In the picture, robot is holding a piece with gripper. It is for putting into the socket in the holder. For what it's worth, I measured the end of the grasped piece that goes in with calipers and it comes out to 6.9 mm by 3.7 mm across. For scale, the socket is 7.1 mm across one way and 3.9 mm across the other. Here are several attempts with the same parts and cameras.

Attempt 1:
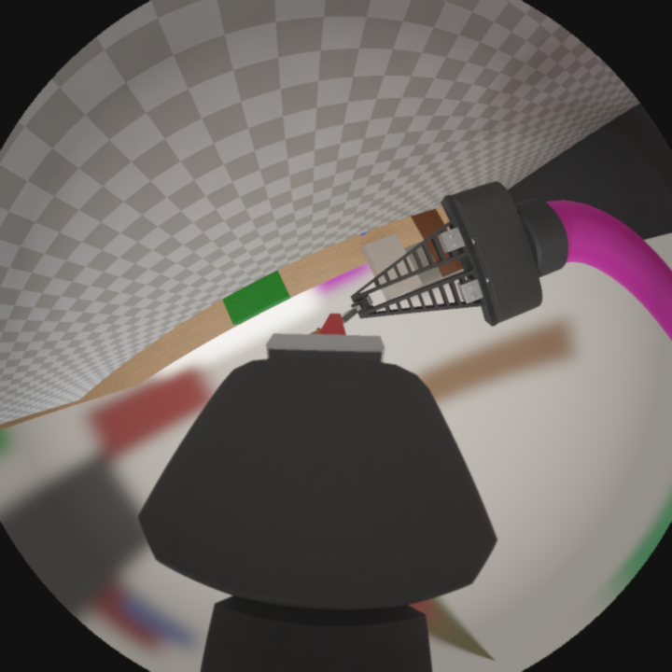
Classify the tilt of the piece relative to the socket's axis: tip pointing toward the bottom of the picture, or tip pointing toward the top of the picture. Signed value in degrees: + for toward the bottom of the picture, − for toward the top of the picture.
0

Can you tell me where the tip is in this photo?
(357,308)

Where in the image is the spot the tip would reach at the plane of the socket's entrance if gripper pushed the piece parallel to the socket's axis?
(358,307)

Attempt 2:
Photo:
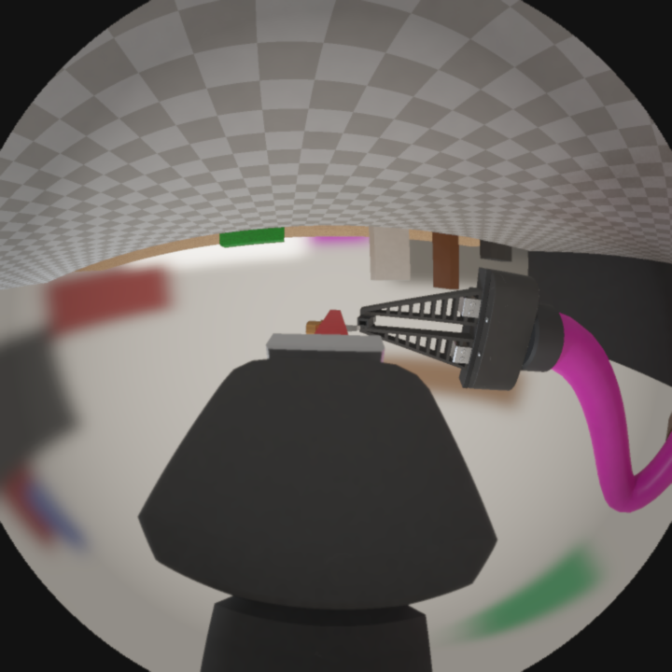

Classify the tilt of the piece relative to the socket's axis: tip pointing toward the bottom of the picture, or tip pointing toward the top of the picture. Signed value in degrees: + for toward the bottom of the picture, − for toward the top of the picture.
18

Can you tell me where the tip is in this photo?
(356,327)

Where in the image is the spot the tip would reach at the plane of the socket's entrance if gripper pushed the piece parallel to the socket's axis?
(361,323)
